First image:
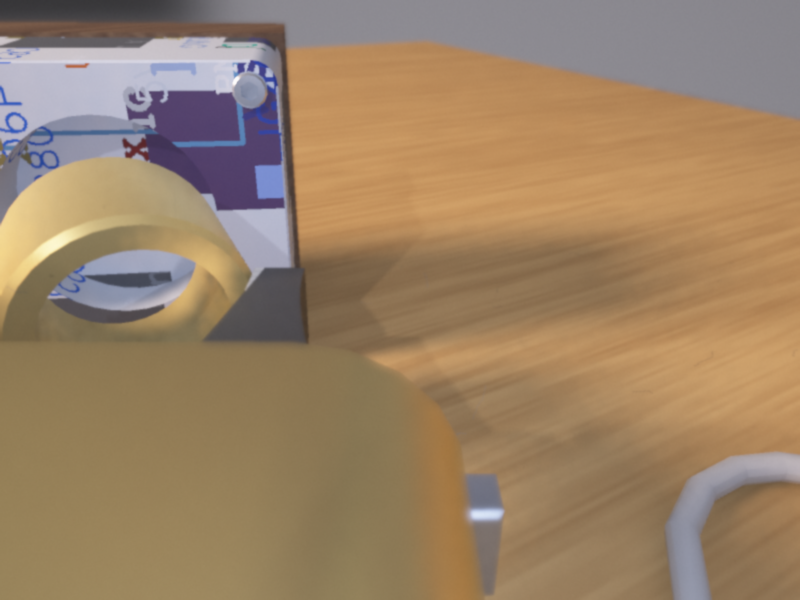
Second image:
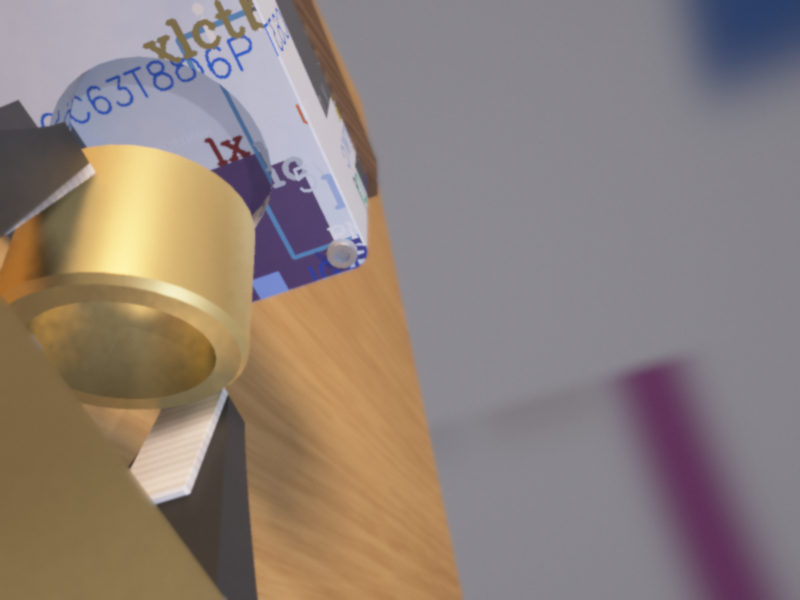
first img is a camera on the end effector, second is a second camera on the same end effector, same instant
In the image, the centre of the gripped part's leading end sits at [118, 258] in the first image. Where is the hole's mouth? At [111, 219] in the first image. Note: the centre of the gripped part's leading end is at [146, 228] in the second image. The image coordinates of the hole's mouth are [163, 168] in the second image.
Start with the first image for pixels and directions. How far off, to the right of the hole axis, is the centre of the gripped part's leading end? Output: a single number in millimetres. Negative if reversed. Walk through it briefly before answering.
Leading end at [118, 258], hole at [111, 219]
Gap along the axis ≈ 16.4 mm
Pushed straight in, it lands at [136, 226]
Its miss has a component of 23.9 px to the right
Scale that way ≈ 4.91 px/mm
Offset = 23.9 / 4.91 = 4.9 mm
So: 4.9
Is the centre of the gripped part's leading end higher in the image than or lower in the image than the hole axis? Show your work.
Leading end at [118, 258], hole at [111, 219]
Gap along the axis ≈ 16.4 mm
Pushed straight in, it lands at [136, 226]
Its miss has a component of 7.6 px toward the bottom of the picture
Scale that way ≈ 4.5 px/mm
Offset = 7.6 / 4.5 = 1.7 mm
So: Lower
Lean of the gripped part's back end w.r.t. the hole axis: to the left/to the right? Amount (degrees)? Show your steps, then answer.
Leading end at [118, 258]
20 mm back along its center line: [133, 308]
If it were straight, that would be at [90, 308]
The difference has a component of 40.3 px to the right
At about 6.3 px/mm, that's 40.3 / 6.3 = 6.4 mm
Its back end leans asin(6.4 / 20) = 19° that way, so its leading end points to the left
So: Right, 19 degrees
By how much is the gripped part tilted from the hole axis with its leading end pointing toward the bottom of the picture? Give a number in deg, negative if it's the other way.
-4
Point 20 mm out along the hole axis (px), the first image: [84, 259]
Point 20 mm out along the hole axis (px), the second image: [133, 212]
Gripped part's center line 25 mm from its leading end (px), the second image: [125, 339]
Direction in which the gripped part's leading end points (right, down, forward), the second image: [-0.10, -0.80, 0.59]
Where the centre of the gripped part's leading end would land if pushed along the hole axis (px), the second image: [169, 191]
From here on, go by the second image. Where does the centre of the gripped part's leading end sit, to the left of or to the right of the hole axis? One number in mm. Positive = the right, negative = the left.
0.1
